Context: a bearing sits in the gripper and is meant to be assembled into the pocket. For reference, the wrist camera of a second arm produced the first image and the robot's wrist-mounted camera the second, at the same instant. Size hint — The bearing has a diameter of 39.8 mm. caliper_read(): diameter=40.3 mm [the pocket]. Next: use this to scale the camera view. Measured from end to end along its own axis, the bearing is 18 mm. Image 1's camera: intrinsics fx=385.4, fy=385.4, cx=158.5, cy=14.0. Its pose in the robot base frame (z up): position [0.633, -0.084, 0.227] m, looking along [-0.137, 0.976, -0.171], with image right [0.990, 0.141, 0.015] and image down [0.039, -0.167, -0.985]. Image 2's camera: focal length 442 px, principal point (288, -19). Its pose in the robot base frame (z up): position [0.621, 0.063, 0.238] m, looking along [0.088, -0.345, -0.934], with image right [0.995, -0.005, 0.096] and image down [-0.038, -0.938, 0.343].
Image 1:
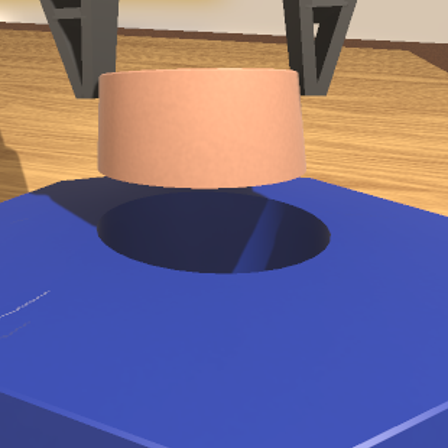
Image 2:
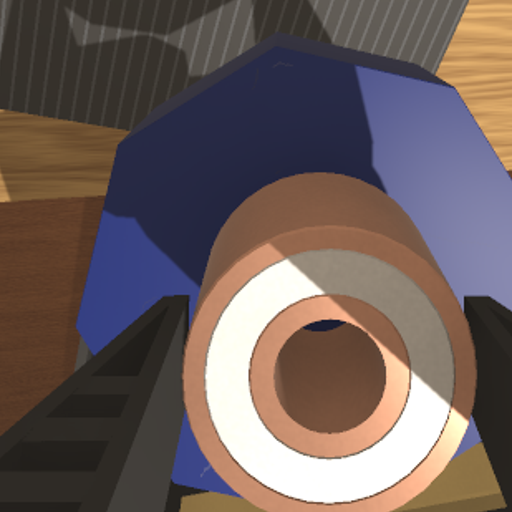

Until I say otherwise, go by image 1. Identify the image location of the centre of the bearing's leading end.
(199, 164)
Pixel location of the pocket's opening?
(209, 221)
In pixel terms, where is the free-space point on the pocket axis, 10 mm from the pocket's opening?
(207, 162)
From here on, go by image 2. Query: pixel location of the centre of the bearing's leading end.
(319, 287)
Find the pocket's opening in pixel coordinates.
(325, 280)
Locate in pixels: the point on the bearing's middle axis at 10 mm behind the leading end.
(324, 332)
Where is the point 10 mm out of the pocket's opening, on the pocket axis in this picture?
(330, 319)
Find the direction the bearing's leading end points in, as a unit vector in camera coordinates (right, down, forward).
[-0.01, 0.02, 1.00]
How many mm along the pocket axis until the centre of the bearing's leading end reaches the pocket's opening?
8.8 mm
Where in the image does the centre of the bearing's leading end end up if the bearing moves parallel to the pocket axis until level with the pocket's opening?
(315, 256)
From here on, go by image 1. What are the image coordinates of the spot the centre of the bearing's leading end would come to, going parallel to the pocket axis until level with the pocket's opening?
(200, 212)
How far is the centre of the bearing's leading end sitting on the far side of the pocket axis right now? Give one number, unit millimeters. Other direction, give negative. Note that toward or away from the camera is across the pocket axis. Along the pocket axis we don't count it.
4.7
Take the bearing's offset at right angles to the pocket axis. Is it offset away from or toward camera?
Away
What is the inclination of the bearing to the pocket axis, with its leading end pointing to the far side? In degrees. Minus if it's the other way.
-1
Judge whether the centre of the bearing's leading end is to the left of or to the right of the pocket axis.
left
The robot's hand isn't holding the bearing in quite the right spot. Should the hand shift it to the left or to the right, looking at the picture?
It should shift it to the right.
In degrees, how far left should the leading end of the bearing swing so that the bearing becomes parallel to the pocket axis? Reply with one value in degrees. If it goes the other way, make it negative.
0
